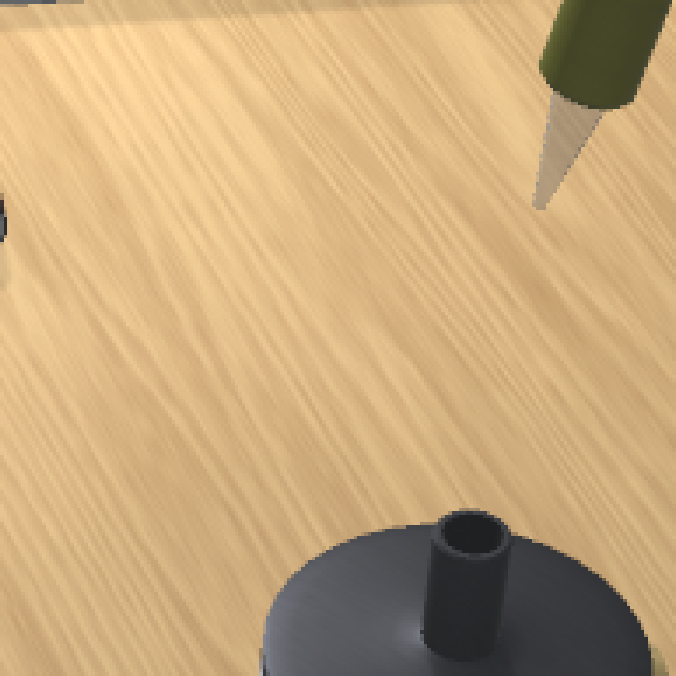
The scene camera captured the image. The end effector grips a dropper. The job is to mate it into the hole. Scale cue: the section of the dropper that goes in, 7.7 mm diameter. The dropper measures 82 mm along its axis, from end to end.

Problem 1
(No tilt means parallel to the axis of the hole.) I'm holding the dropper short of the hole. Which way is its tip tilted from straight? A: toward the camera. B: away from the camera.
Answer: A
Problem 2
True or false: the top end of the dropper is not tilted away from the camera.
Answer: False
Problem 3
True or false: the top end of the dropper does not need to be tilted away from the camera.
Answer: True
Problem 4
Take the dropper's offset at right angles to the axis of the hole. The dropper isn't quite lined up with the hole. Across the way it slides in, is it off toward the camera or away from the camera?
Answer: toward
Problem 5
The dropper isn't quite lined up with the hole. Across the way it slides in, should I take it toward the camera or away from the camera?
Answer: away
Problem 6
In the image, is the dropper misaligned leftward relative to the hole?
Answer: No
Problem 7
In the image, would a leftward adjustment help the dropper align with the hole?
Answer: Yes
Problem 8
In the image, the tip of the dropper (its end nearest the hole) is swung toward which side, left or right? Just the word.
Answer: left
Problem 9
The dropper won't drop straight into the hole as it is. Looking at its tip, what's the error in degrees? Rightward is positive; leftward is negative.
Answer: -12°
